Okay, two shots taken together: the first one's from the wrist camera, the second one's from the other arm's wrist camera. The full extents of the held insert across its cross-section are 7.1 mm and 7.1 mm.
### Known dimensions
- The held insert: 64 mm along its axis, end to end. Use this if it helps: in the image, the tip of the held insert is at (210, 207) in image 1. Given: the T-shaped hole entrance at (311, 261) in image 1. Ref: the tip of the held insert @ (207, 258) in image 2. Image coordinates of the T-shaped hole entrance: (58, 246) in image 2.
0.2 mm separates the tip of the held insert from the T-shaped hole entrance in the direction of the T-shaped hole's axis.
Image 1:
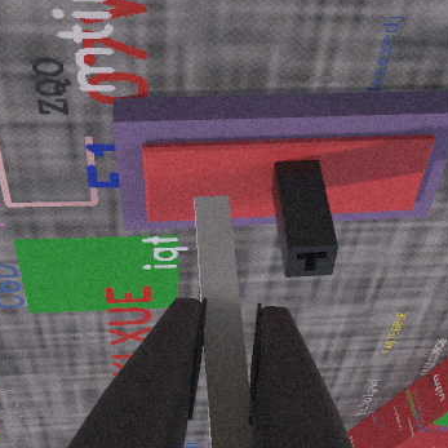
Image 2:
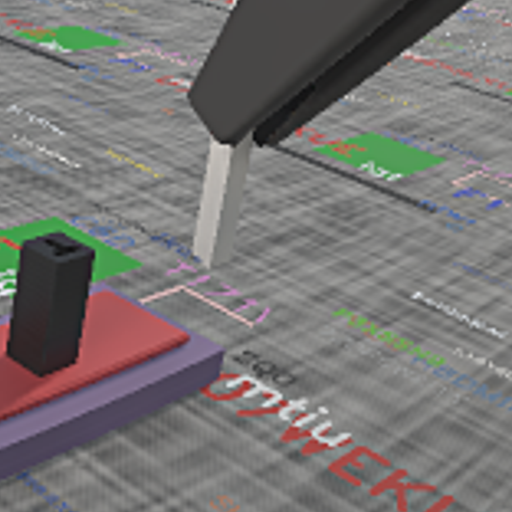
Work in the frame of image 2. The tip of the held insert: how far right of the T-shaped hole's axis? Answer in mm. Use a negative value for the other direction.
+32.0
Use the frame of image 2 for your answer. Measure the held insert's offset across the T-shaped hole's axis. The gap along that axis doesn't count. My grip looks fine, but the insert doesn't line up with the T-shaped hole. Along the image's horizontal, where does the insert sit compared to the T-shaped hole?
To the right of it.
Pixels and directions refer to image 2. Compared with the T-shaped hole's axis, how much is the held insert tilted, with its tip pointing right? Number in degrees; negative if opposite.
0
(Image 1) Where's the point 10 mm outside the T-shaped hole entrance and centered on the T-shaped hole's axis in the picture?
(317, 297)
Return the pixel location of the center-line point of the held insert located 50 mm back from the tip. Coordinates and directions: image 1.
(230, 434)
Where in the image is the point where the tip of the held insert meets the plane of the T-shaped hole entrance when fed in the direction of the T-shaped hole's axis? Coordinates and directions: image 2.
(207, 259)
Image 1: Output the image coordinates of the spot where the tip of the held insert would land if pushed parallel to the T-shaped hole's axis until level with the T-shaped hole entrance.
(210, 206)
